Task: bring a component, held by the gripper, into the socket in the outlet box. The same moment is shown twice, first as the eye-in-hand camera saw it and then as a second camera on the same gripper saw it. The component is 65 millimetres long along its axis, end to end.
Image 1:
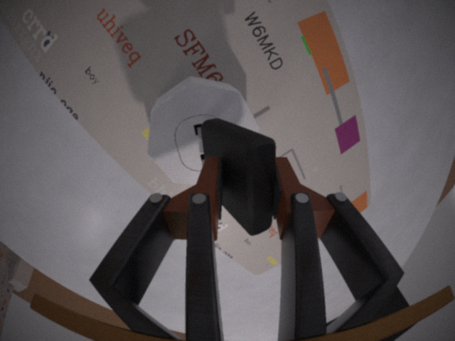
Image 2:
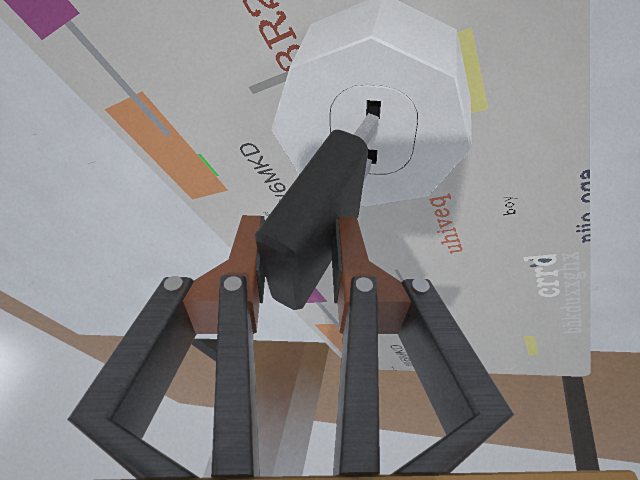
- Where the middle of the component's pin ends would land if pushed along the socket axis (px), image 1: x=201, y=144
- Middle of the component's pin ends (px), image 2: x=369, y=143
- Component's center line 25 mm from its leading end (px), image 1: x=219, y=160
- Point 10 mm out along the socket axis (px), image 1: x=203, y=151
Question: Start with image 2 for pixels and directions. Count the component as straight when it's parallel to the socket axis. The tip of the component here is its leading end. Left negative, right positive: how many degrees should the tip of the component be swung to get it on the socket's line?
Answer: -16°
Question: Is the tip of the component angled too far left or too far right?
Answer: Too far right
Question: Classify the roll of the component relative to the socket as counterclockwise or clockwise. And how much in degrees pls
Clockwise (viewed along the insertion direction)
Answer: 6° clockwise
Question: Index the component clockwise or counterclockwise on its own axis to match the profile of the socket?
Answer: Counterclockwise
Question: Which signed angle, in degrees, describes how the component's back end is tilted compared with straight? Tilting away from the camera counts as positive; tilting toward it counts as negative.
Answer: +7°
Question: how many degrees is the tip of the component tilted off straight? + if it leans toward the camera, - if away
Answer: +7°
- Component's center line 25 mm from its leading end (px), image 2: x=339, y=189
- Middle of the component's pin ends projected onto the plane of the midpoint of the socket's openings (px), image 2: x=371, y=134
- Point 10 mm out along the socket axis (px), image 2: x=368, y=151
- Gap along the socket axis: 5.4 mm
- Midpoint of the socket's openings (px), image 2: x=371, y=134
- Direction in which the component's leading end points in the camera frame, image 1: [-0.47, -0.38, 0.80]
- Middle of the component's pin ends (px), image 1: x=202, y=148
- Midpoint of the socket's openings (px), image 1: x=201, y=144
